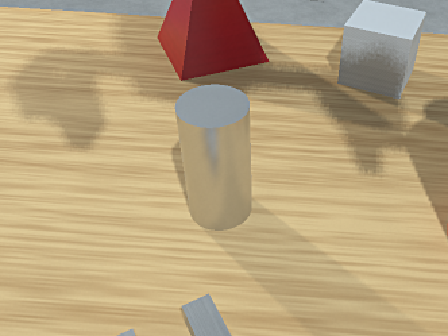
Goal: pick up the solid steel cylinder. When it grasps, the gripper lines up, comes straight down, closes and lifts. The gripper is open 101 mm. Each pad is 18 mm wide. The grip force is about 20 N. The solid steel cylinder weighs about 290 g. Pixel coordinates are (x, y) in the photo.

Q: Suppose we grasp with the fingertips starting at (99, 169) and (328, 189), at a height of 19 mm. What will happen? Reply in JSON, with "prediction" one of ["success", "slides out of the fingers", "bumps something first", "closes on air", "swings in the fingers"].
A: {"prediction": "success"}
